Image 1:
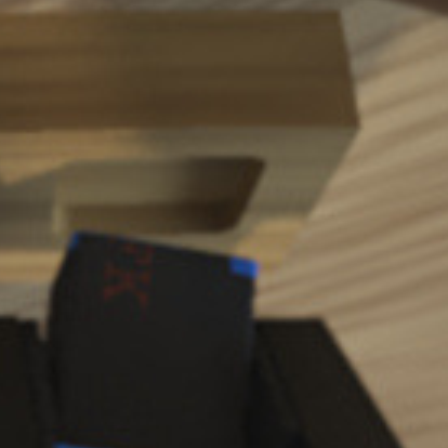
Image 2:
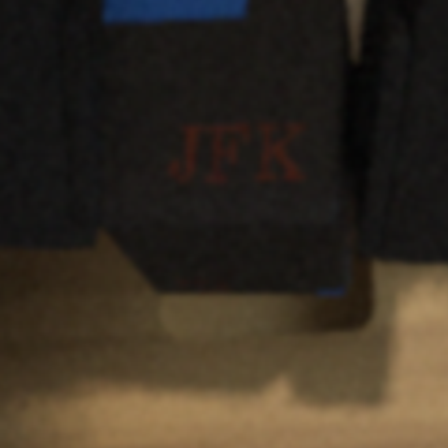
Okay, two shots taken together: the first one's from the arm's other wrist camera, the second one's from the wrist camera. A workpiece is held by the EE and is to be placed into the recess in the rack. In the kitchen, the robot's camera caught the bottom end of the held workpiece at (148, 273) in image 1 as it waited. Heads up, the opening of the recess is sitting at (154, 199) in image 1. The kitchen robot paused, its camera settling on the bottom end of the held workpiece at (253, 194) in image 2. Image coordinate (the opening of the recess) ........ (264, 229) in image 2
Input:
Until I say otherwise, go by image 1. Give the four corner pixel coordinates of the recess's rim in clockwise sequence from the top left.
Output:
(58, 159), (271, 155), (235, 233), (51, 237)
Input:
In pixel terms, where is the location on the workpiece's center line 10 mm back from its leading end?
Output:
(140, 359)
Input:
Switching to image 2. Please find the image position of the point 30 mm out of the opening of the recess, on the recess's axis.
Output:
(279, 120)
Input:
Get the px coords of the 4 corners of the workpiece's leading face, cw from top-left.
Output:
(158, 95), (358, 89), (350, 296), (151, 295)
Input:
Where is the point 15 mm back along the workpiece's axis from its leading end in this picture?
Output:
(232, 140)
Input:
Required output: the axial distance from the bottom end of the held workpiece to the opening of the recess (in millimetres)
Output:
9
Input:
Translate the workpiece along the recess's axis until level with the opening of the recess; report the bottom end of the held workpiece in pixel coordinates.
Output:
(250, 223)
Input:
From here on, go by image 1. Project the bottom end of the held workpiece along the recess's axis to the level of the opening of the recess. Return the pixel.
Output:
(142, 196)
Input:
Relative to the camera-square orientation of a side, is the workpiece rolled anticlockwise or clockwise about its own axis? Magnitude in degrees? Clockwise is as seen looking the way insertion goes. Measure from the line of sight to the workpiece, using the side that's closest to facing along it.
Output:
10° clockwise
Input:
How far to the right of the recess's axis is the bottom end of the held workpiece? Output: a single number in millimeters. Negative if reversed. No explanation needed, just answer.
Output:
-1
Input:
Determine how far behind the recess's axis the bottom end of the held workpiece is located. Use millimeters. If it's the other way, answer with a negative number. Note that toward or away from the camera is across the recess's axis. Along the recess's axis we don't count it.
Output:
-1
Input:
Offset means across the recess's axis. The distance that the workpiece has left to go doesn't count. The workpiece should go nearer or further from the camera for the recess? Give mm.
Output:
Further, 1 mm.
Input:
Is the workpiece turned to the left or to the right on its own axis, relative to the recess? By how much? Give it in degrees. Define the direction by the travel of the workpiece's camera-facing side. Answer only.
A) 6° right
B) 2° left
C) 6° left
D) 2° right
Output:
A
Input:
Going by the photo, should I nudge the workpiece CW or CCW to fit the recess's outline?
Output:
Nudge it 6° CCW.
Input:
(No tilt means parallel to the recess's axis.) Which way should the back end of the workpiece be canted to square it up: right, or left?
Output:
It should be canted right.
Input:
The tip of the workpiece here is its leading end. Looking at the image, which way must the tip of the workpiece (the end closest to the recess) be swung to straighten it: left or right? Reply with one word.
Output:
left
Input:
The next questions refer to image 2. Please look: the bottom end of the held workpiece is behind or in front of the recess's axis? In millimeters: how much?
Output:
1 mm behind
